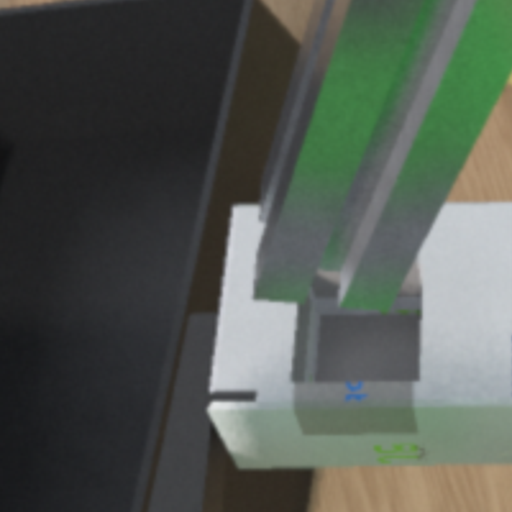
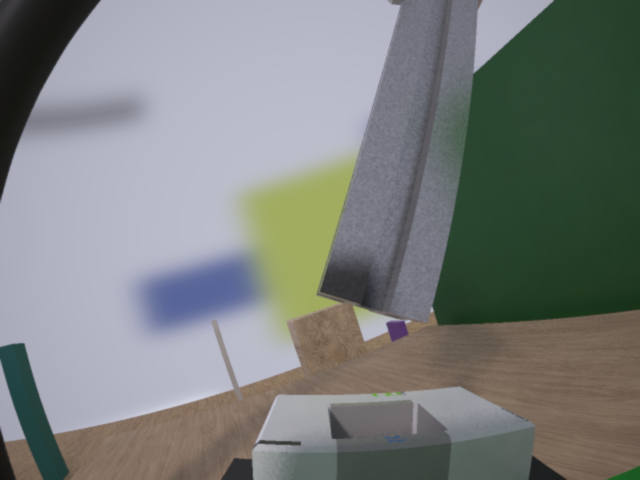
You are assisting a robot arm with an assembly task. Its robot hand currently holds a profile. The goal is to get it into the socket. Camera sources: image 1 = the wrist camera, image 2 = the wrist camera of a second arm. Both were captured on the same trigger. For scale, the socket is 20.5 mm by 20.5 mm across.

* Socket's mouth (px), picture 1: [358, 321]
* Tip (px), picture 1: [324, 243]
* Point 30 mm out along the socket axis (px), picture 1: [337, 236]
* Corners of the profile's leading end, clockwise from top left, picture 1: [262, 178], [390, 192], [388, 311], [252, 300]
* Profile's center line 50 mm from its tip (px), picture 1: [396, 61]
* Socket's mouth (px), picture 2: [381, 418]
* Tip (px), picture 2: [365, 308]
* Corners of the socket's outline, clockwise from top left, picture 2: [327, 406], [417, 402], [448, 430], [331, 439]
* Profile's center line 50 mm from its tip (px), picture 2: [417, 101]
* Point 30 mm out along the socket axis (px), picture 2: [381, 268]
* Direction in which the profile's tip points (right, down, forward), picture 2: [-0.29, 0.94, -0.19]
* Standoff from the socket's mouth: 22.3 mm
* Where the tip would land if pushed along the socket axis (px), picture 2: [364, 415]
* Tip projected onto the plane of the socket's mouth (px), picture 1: [341, 306]

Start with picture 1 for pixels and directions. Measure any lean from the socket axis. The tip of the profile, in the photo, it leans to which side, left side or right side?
left

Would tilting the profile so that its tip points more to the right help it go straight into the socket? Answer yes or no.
yes

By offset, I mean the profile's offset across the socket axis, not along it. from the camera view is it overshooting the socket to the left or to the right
to the left

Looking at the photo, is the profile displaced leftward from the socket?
Yes

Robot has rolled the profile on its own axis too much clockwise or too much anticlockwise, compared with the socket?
anticlockwise

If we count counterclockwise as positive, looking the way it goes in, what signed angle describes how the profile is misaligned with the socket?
2°

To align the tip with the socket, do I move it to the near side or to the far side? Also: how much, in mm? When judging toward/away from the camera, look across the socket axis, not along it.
Near side, 3.5 mm

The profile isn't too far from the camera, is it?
Yes, it is.

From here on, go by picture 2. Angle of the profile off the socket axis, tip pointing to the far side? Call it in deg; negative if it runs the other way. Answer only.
-3
